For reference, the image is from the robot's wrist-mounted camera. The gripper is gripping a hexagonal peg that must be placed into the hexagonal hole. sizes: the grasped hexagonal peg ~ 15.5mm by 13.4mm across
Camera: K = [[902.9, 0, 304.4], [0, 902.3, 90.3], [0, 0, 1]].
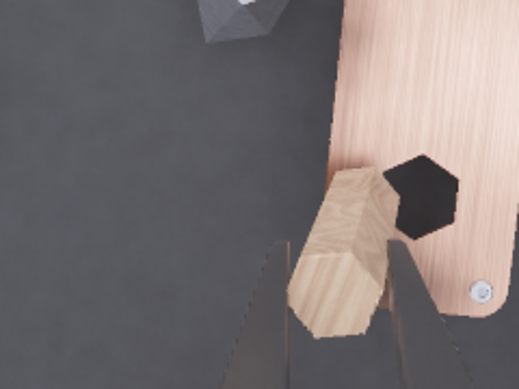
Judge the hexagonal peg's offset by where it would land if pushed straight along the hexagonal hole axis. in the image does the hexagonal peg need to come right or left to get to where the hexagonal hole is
right
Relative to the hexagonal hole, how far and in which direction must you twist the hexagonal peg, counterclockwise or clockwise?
Twist it 15° counterclockwise.
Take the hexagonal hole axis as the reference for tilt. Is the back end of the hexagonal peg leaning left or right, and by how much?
Left, 9°
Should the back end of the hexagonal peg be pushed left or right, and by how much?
Right, 9°
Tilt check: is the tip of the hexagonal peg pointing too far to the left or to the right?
right
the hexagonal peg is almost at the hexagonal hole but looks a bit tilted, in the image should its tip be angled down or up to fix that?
its tip should be angled down.
